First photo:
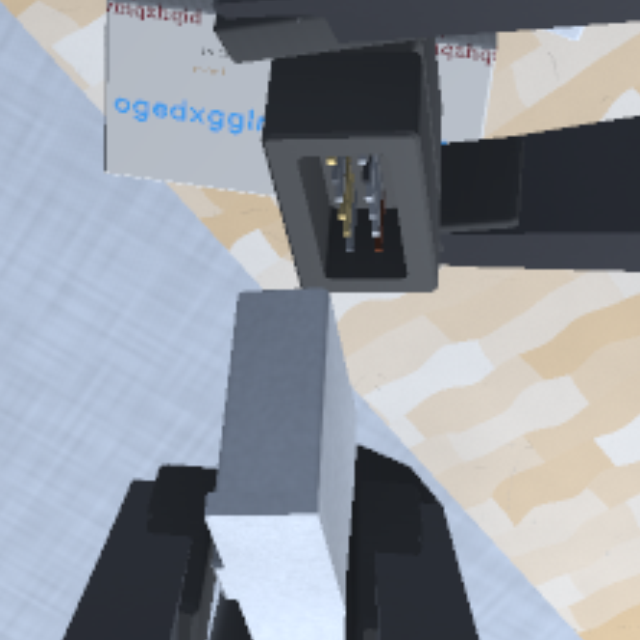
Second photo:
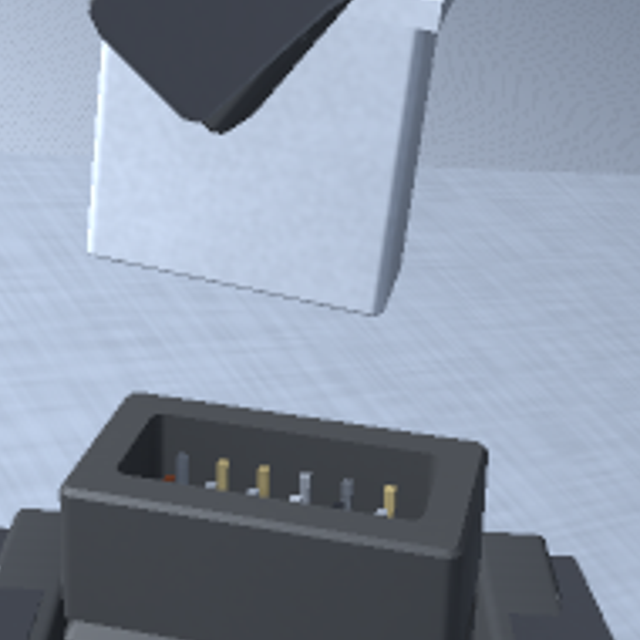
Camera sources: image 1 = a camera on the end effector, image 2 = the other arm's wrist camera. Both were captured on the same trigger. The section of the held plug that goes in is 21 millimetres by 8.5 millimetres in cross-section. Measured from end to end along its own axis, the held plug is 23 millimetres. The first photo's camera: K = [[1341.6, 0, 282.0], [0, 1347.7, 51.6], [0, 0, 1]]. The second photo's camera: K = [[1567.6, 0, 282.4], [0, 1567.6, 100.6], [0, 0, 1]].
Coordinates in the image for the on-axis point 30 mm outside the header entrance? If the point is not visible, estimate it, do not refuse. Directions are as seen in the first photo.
[334, 518]
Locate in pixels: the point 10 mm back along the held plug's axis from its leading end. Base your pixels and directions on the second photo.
[260, 130]
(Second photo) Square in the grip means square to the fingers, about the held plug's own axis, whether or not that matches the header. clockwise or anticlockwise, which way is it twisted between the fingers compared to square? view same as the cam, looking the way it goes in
anticlockwise
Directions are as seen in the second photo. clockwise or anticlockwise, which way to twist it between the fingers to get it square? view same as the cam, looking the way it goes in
clockwise
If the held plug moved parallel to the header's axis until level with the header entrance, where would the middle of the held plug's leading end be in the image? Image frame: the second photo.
[242, 420]
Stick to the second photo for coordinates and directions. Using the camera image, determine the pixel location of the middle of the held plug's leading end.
[245, 261]
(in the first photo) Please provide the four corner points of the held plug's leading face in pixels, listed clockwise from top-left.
[236, 289], [328, 285], [357, 415], [274, 417]
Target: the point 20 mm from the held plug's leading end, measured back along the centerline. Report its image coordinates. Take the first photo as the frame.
[285, 554]
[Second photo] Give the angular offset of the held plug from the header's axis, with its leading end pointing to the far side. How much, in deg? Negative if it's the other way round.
4
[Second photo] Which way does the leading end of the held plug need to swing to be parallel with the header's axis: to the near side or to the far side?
Near side
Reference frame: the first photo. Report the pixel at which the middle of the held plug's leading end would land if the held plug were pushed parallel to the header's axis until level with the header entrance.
[310, 244]
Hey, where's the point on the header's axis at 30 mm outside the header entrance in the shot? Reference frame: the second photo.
[291, 44]
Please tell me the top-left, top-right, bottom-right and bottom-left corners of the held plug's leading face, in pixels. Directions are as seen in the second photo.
[123, 208], [402, 266], [381, 320], [83, 256]
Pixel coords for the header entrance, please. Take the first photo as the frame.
[355, 221]
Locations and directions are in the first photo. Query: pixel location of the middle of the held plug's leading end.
[300, 355]
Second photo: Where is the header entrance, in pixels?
[280, 463]
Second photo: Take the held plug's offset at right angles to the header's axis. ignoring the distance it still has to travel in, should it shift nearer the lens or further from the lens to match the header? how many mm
nearer the lens, 5.9 mm
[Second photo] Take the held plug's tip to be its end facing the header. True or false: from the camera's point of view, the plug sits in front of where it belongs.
False
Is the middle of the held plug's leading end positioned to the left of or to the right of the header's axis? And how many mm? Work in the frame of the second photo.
Left, 2.7 mm
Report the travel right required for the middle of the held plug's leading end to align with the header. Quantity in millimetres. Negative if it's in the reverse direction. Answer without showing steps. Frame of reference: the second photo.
2.7
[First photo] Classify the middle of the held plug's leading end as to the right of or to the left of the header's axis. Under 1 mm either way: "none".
Left
